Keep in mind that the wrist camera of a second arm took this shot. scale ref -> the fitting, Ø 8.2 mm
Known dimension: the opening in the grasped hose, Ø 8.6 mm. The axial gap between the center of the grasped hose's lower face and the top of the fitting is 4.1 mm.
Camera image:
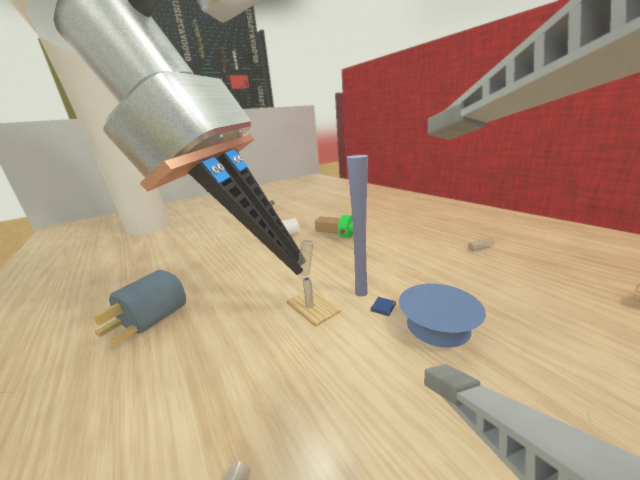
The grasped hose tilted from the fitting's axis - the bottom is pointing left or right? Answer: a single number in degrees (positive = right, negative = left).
-13.3
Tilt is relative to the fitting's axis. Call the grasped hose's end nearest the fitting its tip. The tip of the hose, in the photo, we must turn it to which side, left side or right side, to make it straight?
right
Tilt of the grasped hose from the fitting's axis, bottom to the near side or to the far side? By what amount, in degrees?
near side, 1.8°
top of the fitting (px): (306, 279)
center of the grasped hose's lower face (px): (303, 273)
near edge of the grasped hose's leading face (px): (303, 276)
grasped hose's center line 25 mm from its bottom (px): (307, 246)
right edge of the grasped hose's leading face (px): (309, 273)
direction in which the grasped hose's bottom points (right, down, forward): [-0.15, 0.93, 0.33]
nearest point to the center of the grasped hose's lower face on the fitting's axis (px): (306, 274)
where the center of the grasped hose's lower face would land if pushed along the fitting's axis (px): (303, 277)
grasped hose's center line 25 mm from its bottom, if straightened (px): (300, 246)
